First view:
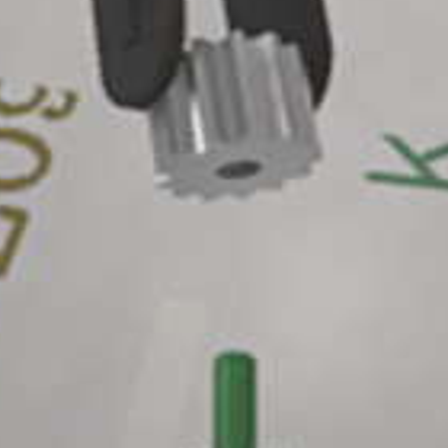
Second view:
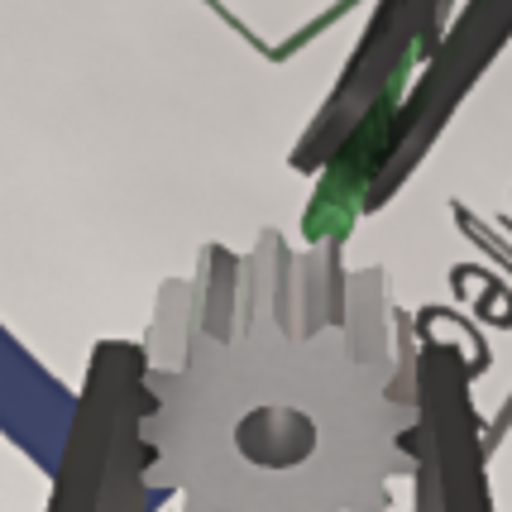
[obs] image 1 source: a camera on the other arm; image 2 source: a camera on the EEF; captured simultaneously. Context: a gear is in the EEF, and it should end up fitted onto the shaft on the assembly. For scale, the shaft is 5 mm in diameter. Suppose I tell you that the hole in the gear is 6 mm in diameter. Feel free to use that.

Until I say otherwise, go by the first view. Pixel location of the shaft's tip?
(235, 354)
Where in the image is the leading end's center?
(238, 170)
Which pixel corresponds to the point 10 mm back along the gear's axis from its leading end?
(227, 100)
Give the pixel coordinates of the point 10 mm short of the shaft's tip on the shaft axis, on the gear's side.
(236, 277)
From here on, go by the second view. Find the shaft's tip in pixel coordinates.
(324, 229)
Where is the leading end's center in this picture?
(279, 340)
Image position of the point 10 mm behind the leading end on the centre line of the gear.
(277, 406)
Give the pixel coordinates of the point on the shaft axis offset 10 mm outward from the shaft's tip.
(304, 277)
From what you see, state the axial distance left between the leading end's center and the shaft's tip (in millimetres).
24.2
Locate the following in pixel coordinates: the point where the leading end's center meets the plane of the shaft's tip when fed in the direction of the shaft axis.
(332, 216)
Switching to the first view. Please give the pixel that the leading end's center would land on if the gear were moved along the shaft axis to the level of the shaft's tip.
(237, 350)
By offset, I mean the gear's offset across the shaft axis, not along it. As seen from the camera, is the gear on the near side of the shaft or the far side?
near
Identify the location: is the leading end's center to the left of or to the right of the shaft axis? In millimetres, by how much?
0.2 mm right
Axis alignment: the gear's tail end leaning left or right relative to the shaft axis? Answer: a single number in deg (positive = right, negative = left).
-9
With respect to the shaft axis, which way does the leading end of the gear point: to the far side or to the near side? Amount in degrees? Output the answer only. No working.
5 degrees to the far side
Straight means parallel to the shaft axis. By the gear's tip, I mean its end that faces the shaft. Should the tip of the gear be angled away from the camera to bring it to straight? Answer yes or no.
no
